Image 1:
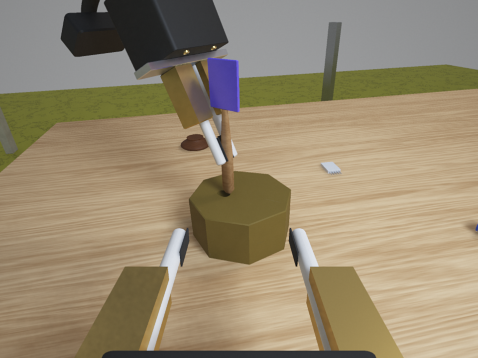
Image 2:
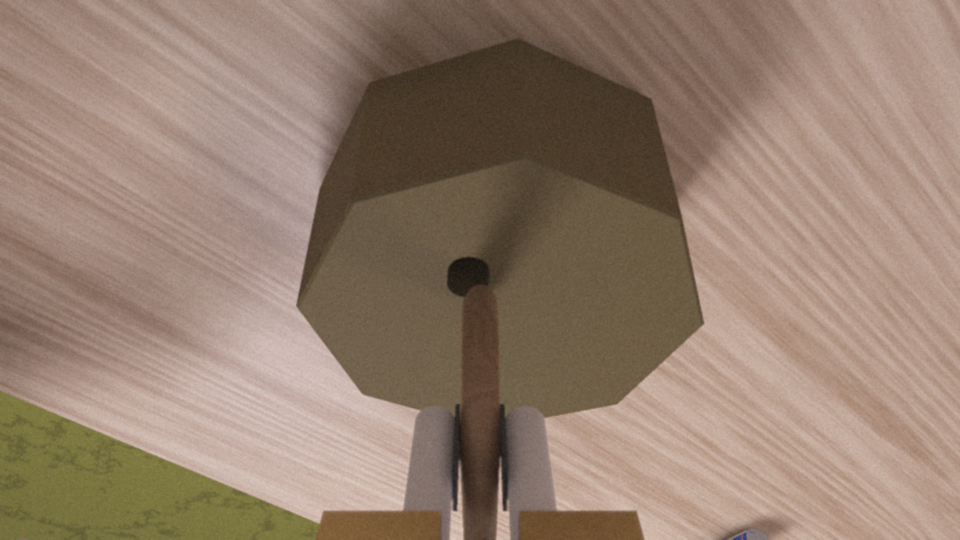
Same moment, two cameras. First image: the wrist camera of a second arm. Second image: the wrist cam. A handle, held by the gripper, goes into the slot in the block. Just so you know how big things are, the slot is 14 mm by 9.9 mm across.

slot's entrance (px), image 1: (223, 193)
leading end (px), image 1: (228, 191)
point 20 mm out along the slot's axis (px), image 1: (222, 175)
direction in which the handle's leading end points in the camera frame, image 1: [0.02, 0.87, 0.49]
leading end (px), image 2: (479, 294)
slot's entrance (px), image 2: (468, 277)
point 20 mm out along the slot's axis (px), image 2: (467, 344)
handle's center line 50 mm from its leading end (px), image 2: (479, 488)
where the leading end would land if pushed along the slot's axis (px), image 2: (479, 289)
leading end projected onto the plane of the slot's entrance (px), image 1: (228, 193)

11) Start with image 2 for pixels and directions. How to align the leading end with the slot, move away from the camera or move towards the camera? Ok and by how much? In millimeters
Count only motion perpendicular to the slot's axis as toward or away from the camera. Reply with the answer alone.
towards, 4.0 mm

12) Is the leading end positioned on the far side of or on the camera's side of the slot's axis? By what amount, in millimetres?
far side, 4.0 mm

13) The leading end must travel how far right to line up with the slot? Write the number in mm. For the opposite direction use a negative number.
-2.8

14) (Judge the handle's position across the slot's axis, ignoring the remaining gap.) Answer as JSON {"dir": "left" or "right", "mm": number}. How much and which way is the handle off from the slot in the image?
{"dir": "right", "mm": 2.8}

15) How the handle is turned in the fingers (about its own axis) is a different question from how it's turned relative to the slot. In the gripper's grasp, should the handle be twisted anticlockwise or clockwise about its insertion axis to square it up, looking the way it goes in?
Anticlockwise

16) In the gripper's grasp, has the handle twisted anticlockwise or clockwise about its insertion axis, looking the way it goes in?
Clockwise
